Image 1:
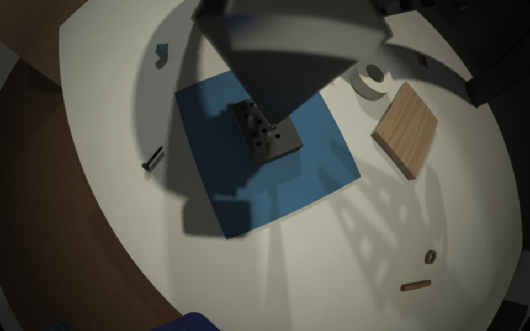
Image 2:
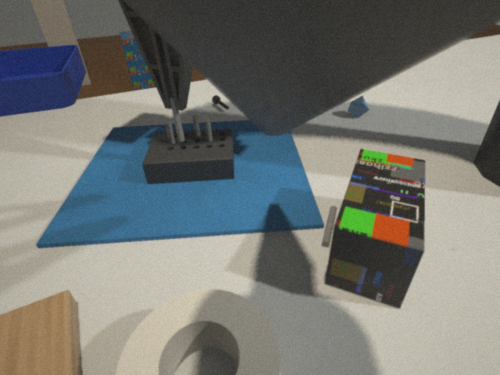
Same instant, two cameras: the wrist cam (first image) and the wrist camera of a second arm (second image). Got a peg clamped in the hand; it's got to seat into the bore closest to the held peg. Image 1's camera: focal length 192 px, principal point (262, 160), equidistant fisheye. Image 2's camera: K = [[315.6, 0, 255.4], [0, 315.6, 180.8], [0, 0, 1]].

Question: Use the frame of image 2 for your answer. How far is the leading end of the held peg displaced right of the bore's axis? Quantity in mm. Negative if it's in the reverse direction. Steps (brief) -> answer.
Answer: Bottom at (181, 140), bore at (183, 147)
Gap along the axis ≈ 5.3 mm
Pushed straight in, it lands at (182, 146)
Its miss has a component of 0.1 px left
Scale that way ≈ 1.37 px/mm
Offset = 0.1 / 1.37 = 0.1 mm
Answer: -0.1
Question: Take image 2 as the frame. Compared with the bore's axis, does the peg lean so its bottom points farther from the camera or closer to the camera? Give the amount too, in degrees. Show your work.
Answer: Bottom at (181, 140)
30 mm back along its center line: (173, 101)
If it were straight, that would be at (174, 101)
The difference has a component of 0.4 px farther from the camera
At about 0.53 px/mm, that's 0.4 / 0.53 = 0.8 mm
Its back end leans asin(0.8 / 30) = 2° that way, so its bottom points closer to the camera
Answer: 2° closer
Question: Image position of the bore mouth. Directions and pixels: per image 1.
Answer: (273, 126)
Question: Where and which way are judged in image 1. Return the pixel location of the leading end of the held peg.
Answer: (272, 126)
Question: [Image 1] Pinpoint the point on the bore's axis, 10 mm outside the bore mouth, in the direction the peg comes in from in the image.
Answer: (274, 123)
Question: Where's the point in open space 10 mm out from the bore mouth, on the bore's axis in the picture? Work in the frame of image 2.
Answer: (180, 135)
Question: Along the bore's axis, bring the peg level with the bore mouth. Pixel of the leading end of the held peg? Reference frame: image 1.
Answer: (271, 128)
